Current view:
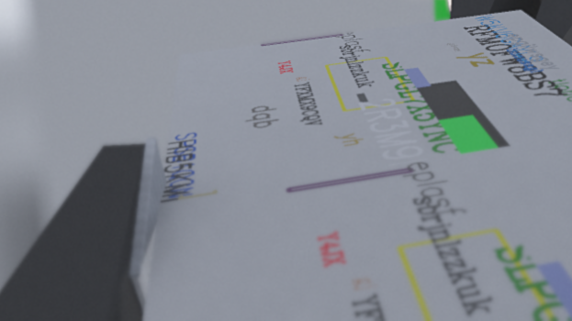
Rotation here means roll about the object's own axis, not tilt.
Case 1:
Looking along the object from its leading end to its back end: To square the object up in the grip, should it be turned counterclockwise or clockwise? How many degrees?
4.7 degrees counterclockwise
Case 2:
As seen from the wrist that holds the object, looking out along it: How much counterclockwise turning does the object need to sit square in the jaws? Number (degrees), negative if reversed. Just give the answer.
-4.7
